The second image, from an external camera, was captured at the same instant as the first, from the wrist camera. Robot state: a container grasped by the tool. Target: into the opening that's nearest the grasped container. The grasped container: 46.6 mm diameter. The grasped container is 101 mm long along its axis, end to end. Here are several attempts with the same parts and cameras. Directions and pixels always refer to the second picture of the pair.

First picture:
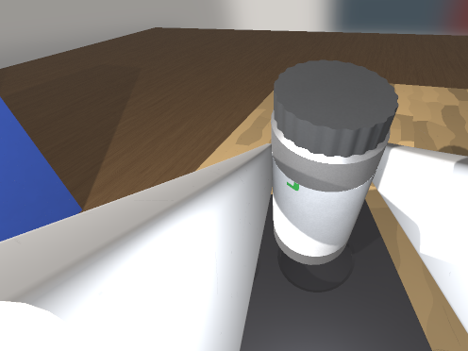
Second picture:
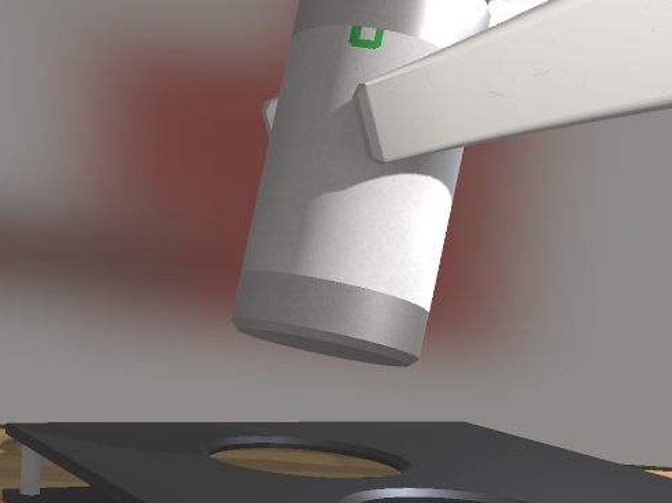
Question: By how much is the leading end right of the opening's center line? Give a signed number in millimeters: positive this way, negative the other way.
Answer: 1.9
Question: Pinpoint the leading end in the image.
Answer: (323, 348)

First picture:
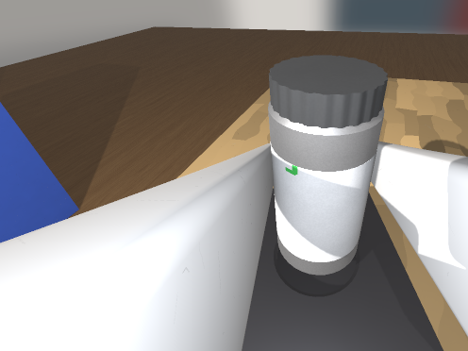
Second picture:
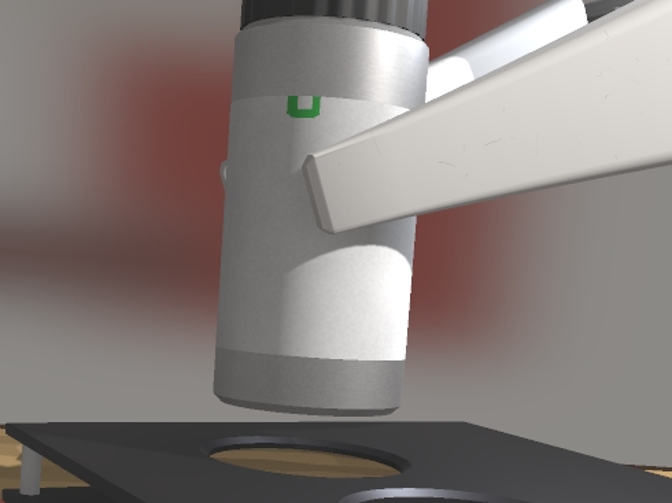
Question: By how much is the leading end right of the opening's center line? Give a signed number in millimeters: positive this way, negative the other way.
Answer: -0.9
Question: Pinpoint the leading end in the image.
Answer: (306, 405)
